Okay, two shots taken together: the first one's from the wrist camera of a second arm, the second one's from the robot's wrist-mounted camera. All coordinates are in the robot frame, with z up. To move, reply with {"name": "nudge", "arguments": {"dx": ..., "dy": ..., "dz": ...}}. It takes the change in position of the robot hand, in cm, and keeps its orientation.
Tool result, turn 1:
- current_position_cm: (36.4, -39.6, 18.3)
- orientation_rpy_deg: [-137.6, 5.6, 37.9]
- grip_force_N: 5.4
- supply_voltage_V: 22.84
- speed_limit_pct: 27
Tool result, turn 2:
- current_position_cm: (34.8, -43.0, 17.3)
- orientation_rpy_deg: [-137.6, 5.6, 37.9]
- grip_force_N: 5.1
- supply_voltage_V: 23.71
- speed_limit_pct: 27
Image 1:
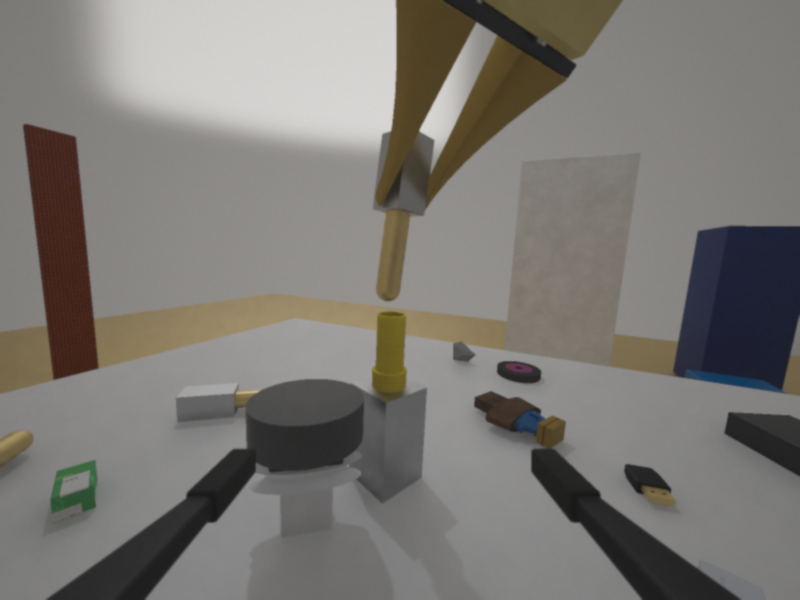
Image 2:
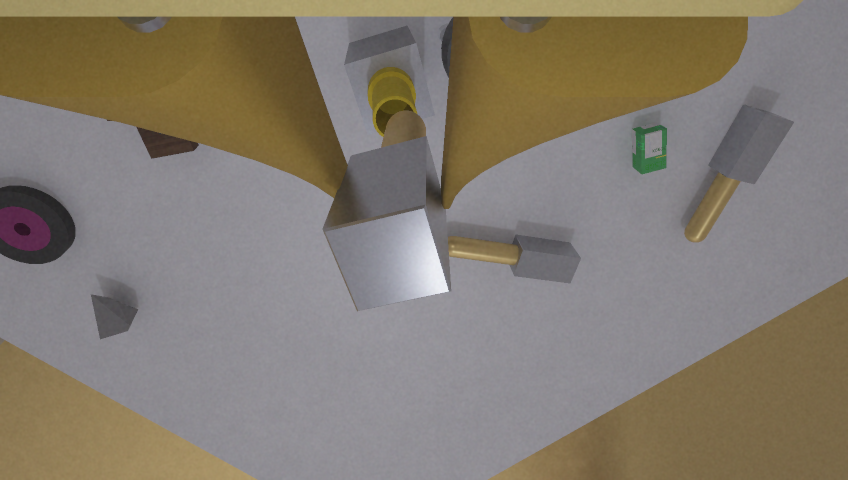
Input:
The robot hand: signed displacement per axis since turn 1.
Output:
(-1.6, -3.4, -1.0)
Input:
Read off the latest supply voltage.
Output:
23.71 V
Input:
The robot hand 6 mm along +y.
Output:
{"name": "nudge", "arguments": {"dx": 0.0, "dy": 0.6, "dz": 0.0}}
